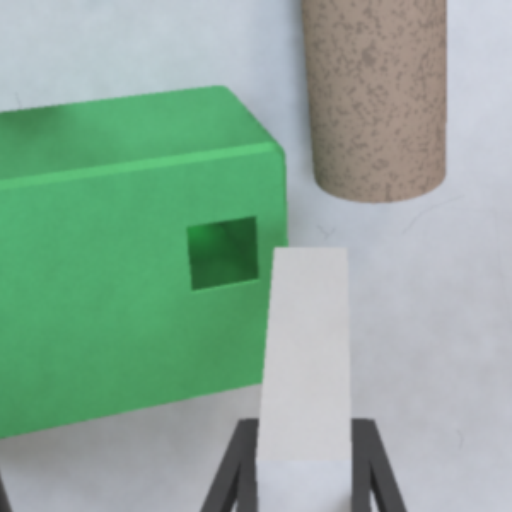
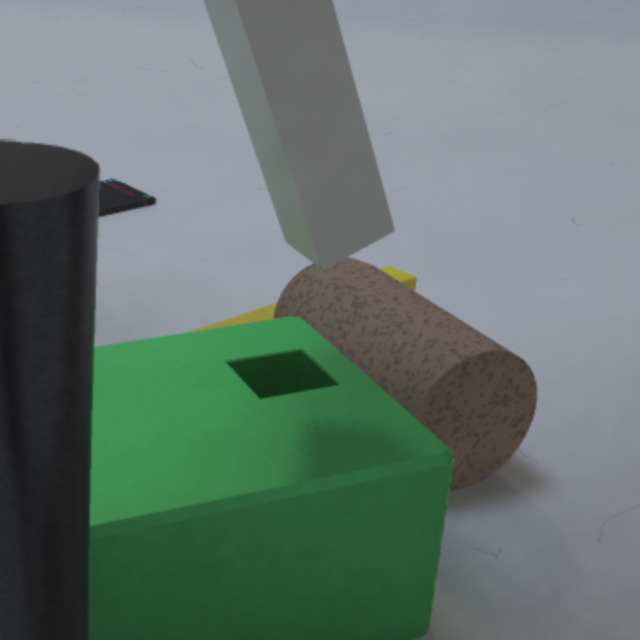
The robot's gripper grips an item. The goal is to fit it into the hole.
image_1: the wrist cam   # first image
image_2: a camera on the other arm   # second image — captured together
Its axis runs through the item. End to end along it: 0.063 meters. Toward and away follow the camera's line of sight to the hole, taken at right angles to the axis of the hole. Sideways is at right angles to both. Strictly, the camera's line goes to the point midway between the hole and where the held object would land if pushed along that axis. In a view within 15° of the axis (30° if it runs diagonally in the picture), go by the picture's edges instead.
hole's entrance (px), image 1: [224, 254]
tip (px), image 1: [311, 279]
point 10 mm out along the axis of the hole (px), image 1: [240, 278]
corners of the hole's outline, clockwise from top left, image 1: [187, 227], [256, 216], [259, 279], [192, 291]
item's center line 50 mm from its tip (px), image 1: [306, 443]
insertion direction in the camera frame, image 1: [-0.40, -0.57, 0.72]
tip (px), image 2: [339, 236]
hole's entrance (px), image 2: [282, 372]
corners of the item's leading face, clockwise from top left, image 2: [285, 242], [354, 204], [395, 230], [322, 270]
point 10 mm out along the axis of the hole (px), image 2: [285, 315]
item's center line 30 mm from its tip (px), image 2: [285, 60]
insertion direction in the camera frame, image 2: [-0.01, 0.86, 0.51]
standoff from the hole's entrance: 0.021 m
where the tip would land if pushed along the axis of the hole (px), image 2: [329, 354]
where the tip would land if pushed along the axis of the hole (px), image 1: [273, 231]
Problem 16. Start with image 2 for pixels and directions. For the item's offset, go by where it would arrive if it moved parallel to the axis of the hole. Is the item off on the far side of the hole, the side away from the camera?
Yes
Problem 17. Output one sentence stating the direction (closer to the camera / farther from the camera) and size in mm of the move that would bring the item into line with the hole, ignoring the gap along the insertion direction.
Move it 8 mm closer to the camera.
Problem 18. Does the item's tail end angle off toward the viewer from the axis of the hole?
yes
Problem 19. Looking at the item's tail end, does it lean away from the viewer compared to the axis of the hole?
no
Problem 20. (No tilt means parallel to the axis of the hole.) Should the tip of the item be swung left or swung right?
It should be swung left.
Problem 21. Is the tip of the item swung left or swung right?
It's swung right.
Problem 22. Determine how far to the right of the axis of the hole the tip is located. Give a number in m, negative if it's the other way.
0.008
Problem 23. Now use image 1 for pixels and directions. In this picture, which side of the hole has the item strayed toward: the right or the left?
It has strayed toward the right.
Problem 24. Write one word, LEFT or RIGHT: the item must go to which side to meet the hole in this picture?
LEFT
